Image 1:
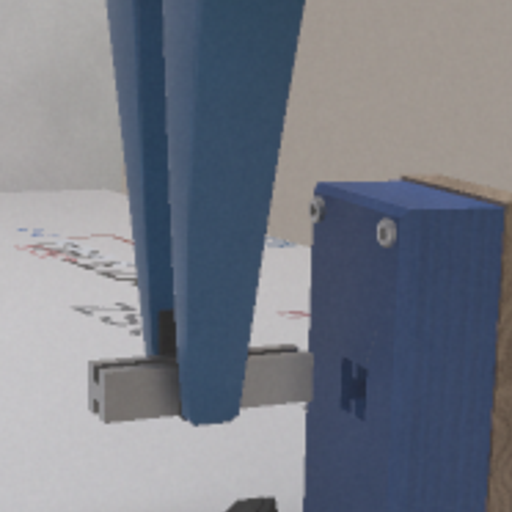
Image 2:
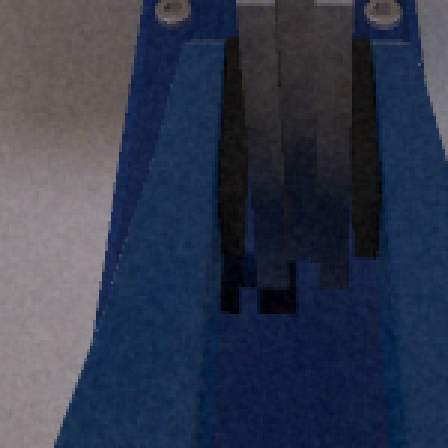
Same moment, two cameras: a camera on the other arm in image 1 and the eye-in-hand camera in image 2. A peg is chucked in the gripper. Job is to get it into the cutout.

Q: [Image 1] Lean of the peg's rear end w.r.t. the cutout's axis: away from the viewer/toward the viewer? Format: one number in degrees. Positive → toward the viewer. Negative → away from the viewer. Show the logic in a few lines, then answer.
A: If it were straight, the peg would be seen about 65° from end-on
It's seen about 65° from end-on
Its rear end leans 65 - 65 = 0°
Answer: 0

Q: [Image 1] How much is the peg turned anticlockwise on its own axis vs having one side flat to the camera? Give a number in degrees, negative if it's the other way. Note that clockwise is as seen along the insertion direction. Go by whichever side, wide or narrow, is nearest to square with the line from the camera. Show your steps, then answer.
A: Across its leading end, its midline runs from [301, 395] to [302, 349]
Square to the camera, that would run from [304, 395] to [299, 348]
So it's rolled about 16° clockwise
Answer: -16

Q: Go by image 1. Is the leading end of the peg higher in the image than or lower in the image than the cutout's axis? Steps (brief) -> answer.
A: Leading end at [302, 372], cutout at [353, 388]
Gap along the axis ≈ 9.1 mm
Pushed straight in, it lands at [340, 368]
Its miss has a component of 21.4 px toward the top of the picture
Scale that way ≈ 4.63 px/mm
Offset = 21.4 / 4.63 = 4.6 mm
Answer: Higher

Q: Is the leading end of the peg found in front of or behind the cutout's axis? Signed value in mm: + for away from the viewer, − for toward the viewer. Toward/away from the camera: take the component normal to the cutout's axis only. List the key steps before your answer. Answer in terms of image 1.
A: Image 1: leading end at [302, 372], cutout at [353, 388]
Image 2: leading end at [302, 248], cutout at [249, 269]
Let g be the gap along the axis, d the offset away from image 1's camera, and s the offset downward in image 1
s ≈ -4.6 mm
In image 1 it looks 10.5 mm out along the axis: 0.89 g + 0.45 d = 10.5
In image 2 it looks 6.3 mm across the axis (right is positive): 0.98 d - 0.21 s = 6.3
Solving: g = 9.0 mm, d = 5.4 mm
Answer: 5.4
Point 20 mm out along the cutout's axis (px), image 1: [266, 397]
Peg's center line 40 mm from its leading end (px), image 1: [119, 389]
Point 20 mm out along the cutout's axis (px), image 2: [244, 168]
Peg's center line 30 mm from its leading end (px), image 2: [297, 72]
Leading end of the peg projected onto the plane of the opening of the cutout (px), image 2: [302, 292]

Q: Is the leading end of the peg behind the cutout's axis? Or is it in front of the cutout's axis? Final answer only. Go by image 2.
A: In front
